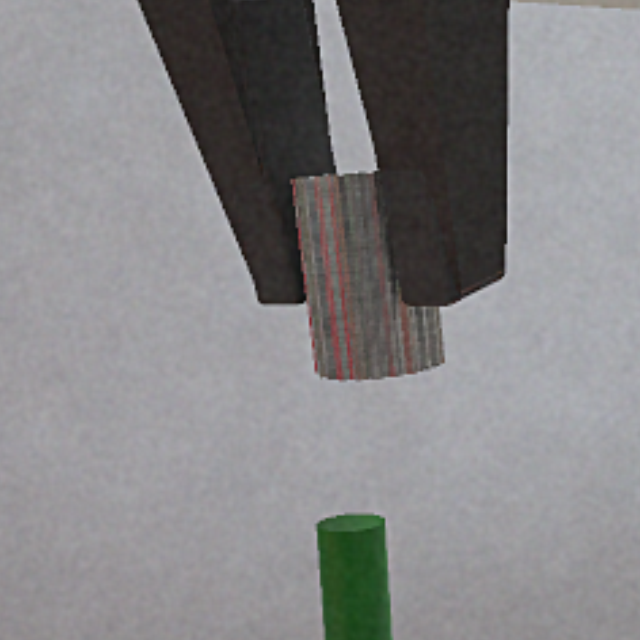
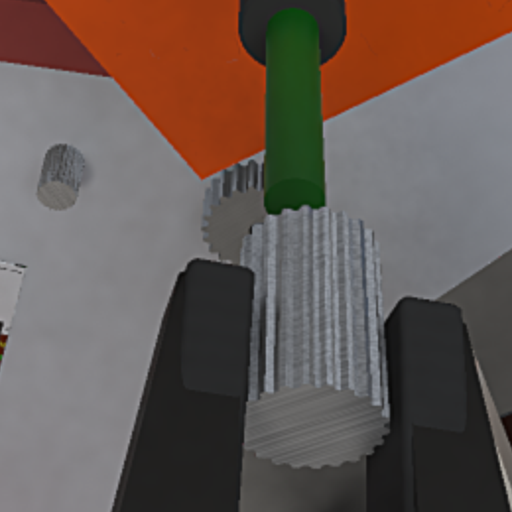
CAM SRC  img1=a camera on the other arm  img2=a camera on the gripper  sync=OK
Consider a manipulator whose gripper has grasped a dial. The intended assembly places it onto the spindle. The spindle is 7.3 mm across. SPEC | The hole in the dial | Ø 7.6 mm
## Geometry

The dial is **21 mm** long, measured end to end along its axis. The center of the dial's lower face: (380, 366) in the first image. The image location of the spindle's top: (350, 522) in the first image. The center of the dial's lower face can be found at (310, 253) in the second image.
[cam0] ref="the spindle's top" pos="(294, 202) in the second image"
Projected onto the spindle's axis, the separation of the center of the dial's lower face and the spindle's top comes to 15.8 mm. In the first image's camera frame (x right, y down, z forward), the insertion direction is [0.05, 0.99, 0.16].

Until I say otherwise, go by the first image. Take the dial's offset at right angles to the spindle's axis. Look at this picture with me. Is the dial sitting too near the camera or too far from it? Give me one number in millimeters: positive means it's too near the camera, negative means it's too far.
-5.9 mm
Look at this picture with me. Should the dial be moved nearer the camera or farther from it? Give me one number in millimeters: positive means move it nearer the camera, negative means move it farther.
+5.9 mm
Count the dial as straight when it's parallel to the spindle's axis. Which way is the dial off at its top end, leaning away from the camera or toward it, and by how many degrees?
Toward the camera, 4.1°
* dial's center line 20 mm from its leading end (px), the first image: (360, 180)
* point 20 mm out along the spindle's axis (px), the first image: (338, 334)
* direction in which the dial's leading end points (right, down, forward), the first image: [0.09, 0.97, 0.23]
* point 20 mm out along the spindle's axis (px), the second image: (296, 330)
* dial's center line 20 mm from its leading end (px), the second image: (311, 420)
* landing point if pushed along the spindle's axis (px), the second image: (307, 155)
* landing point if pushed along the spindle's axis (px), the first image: (389, 506)
